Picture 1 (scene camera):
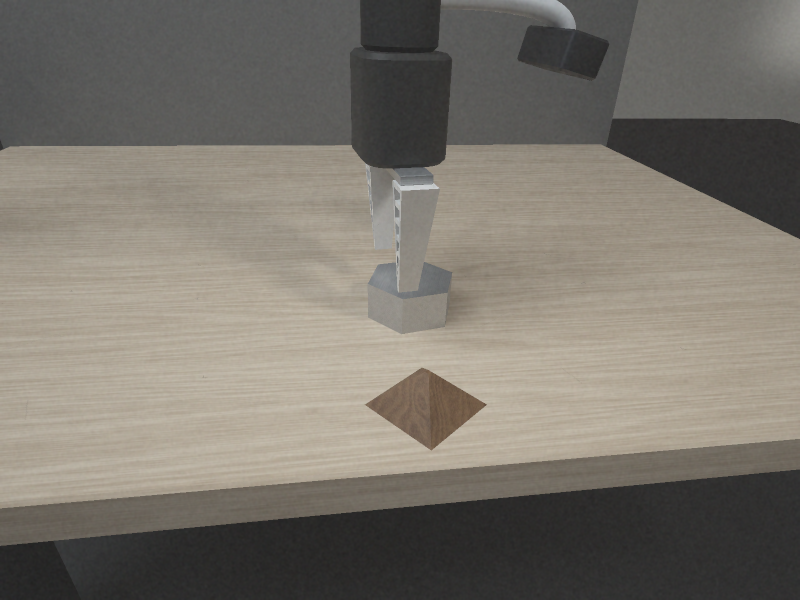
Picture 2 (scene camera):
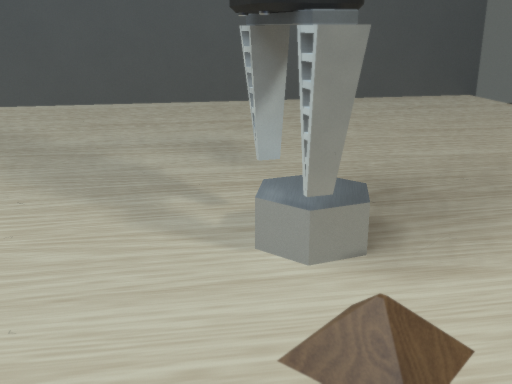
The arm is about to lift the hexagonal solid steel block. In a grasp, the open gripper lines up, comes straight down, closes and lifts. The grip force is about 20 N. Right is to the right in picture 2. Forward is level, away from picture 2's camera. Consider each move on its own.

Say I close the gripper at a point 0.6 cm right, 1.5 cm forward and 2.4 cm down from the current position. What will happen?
A finger hits the hexagonal solid steel block on the way in.

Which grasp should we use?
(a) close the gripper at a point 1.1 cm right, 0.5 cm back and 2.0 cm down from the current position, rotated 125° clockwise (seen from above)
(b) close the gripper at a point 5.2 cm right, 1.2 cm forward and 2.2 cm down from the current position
(a)

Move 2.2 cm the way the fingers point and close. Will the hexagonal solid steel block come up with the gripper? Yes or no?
Yes

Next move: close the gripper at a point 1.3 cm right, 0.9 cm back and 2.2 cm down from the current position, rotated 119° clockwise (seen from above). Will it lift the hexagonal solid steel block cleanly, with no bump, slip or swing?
Yes.

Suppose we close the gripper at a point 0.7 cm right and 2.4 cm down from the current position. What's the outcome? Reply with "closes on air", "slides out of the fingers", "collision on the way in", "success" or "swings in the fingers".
success

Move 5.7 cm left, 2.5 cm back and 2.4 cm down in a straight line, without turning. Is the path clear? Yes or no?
Yes
